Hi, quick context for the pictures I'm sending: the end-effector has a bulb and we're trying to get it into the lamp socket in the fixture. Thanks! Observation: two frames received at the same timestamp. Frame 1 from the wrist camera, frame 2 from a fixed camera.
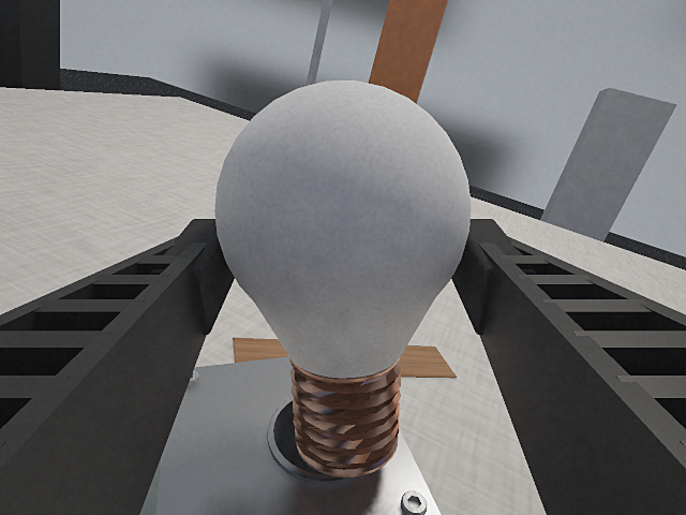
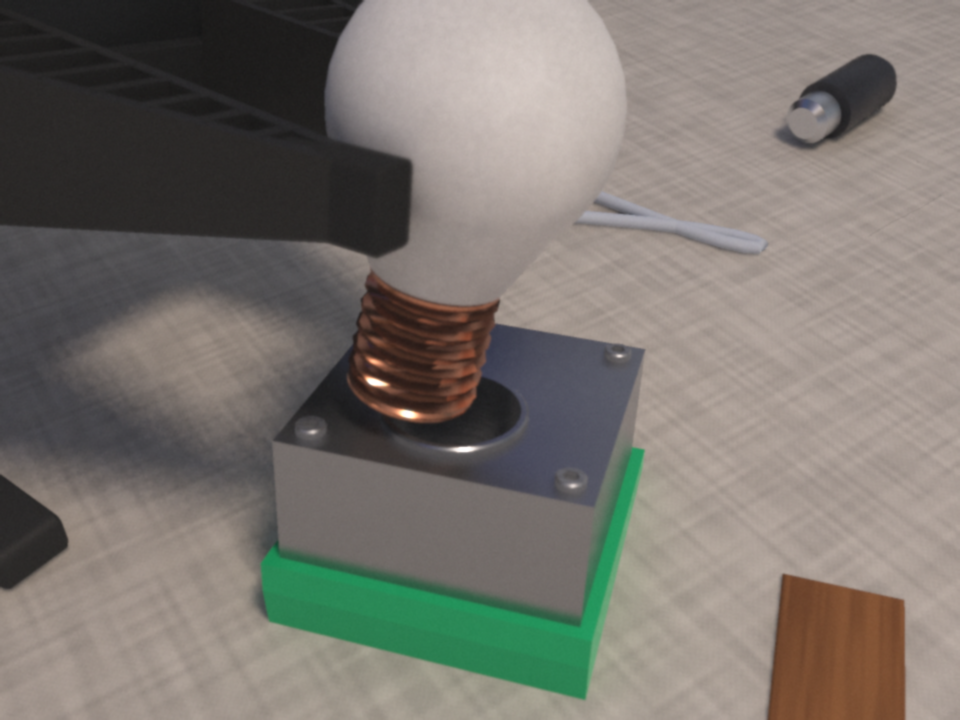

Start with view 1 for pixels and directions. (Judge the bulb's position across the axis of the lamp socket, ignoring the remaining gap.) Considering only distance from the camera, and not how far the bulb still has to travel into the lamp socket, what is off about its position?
It is too close to the camera
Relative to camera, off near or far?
Near
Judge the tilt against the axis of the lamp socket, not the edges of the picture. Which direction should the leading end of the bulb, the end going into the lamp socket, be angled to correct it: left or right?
left
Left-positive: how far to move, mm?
6.0 mm
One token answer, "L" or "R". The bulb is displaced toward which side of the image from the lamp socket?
R
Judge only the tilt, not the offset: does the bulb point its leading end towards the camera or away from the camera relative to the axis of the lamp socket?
towards
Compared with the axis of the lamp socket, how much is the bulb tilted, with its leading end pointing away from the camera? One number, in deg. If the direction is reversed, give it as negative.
-9
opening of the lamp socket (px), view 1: x=324, y=429
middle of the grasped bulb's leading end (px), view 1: x=347, y=440
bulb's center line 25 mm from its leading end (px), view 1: x=345, y=349
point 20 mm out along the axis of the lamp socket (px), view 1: x=330, y=370
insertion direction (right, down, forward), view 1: [-0.09, 0.89, 0.45]
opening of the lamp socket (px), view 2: x=454, y=406
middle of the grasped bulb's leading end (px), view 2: x=409, y=388
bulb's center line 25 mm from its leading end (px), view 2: x=436, y=275
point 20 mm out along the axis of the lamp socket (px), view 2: x=457, y=317
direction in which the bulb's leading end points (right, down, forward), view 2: [-0.23, 0.85, 0.48]
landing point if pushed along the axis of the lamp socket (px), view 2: x=409, y=407
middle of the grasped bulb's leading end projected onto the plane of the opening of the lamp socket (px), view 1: x=345, y=452
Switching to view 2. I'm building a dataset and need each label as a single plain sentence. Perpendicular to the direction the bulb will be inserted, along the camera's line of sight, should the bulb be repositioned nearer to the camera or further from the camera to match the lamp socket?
It should be repositioned further from the camera.
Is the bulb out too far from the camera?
No
